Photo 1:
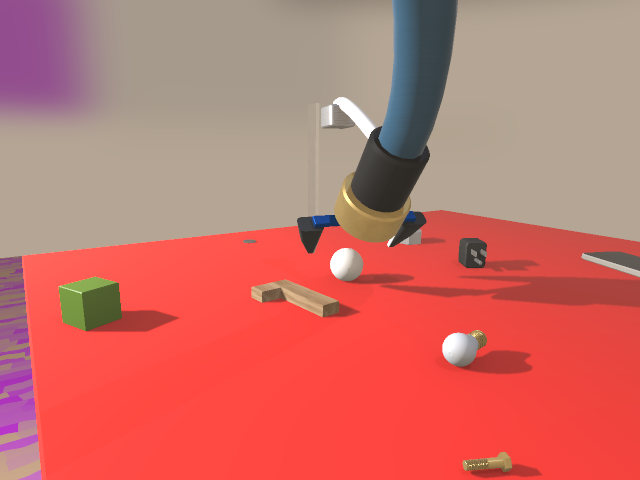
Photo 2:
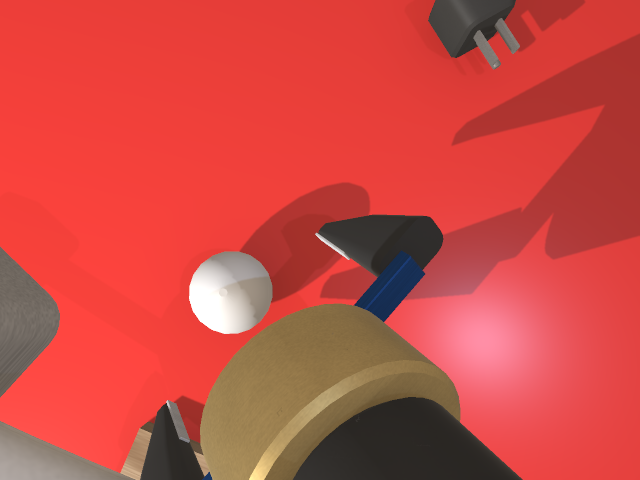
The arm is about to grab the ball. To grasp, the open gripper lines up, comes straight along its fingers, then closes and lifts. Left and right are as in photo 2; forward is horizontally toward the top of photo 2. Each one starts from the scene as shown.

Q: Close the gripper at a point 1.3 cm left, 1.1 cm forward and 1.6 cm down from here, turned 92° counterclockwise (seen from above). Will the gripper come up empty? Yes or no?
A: No

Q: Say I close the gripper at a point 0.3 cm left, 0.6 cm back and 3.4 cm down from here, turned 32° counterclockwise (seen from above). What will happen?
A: A finger catches its edge, and pushes it aside.

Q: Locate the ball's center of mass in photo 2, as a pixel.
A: [231, 292]

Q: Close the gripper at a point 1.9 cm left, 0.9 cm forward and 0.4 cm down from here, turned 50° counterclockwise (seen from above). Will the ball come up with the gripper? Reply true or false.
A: false

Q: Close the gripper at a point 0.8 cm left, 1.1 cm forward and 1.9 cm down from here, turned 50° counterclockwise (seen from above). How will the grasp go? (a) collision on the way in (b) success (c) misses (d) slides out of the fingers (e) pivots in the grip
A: b

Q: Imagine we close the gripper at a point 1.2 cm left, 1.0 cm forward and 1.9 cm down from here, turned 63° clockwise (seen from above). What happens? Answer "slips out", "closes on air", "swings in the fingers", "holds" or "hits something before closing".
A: holds
